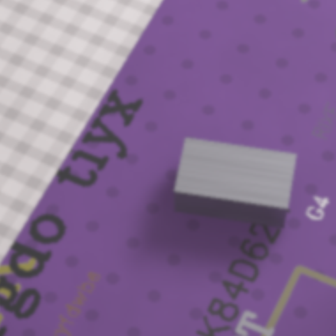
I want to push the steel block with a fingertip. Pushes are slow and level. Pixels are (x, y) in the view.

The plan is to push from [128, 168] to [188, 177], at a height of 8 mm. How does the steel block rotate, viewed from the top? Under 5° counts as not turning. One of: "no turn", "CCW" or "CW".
no turn
